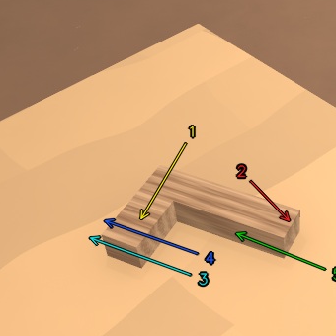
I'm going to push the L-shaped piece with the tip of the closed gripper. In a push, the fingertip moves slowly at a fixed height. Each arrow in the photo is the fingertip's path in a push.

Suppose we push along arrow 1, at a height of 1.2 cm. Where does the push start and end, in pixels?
From (185, 143) to (141, 218)

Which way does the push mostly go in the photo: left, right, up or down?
down

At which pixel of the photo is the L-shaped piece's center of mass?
(197, 215)

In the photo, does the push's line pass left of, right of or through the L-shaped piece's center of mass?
Left of it

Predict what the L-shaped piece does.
It slides, and turns counterclockwise by about 40° (seen from above).
